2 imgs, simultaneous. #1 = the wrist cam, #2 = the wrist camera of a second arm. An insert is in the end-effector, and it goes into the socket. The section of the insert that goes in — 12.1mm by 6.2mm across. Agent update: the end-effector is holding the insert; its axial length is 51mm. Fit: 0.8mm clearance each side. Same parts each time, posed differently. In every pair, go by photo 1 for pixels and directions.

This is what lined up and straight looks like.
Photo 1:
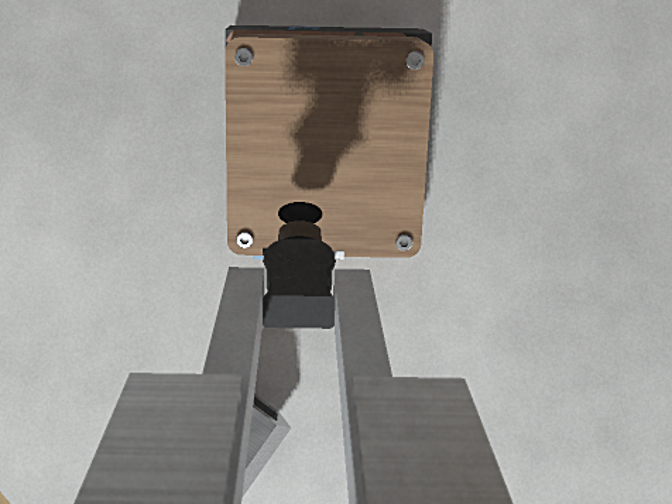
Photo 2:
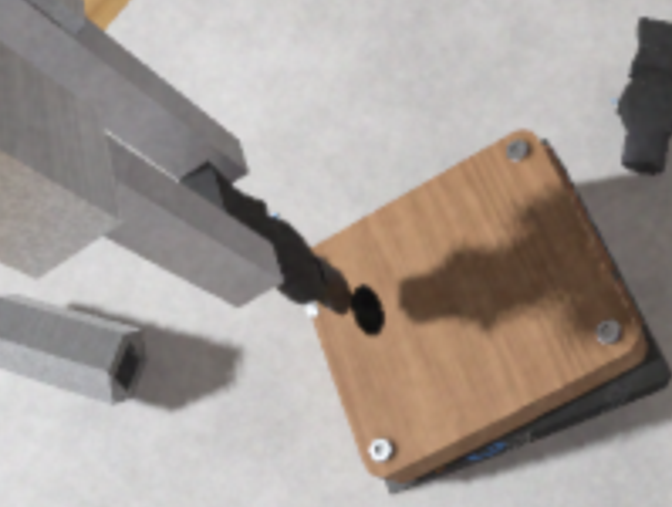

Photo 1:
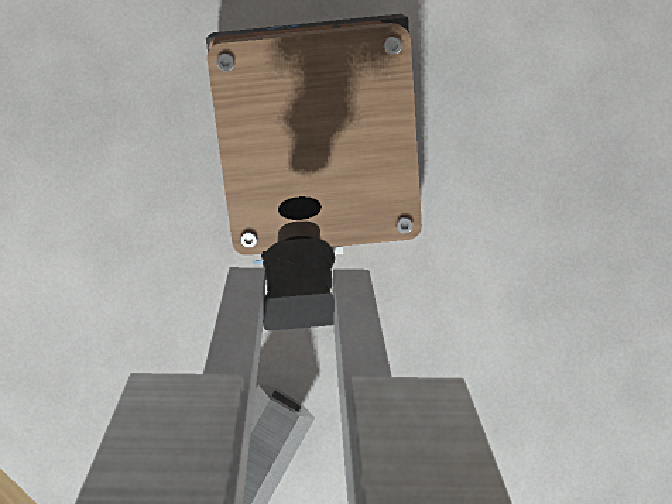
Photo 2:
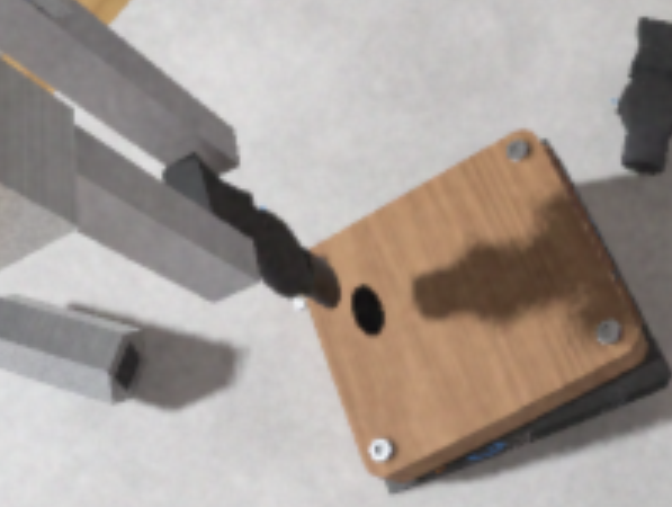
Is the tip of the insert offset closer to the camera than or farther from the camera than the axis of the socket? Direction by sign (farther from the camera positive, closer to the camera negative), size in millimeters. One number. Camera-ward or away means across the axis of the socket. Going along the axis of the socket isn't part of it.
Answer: +0.2
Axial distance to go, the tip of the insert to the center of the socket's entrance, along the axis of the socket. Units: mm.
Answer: 19.2 mm

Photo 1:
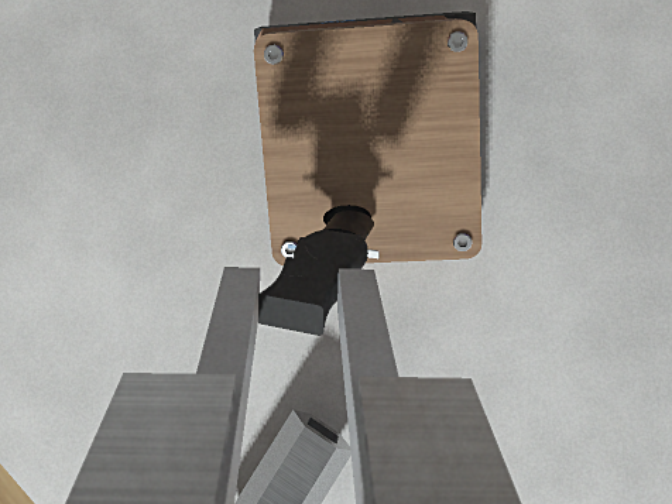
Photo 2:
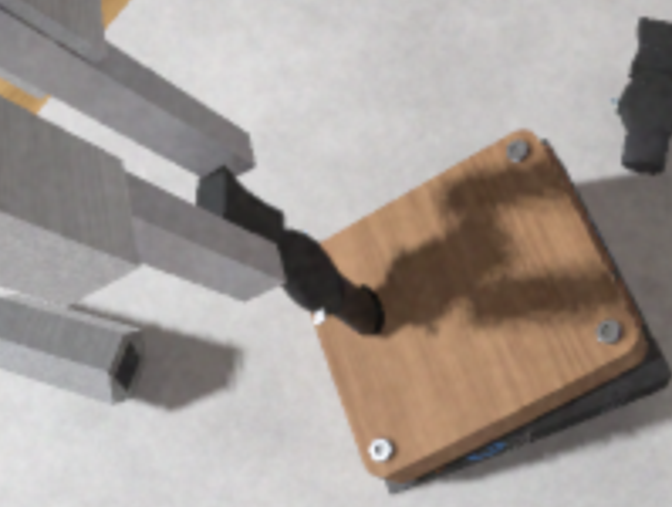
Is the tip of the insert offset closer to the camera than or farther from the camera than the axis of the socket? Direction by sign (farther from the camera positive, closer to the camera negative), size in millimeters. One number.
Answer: -0.1
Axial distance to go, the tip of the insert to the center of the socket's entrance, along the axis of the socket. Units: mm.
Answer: 2.1 mm

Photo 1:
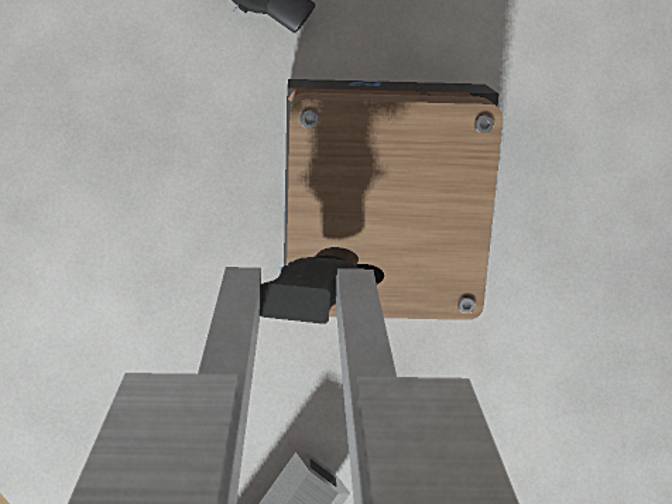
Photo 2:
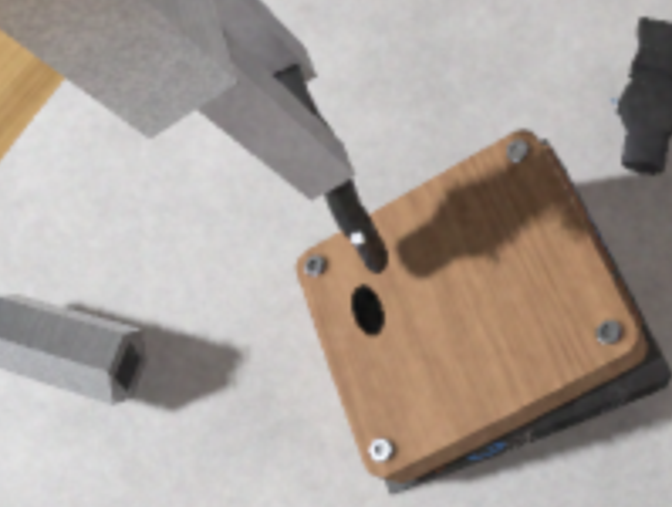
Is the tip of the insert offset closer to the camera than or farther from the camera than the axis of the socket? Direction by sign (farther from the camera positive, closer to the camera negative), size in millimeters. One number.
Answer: -10.0
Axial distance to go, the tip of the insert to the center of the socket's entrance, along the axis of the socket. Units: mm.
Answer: 7.3 mm
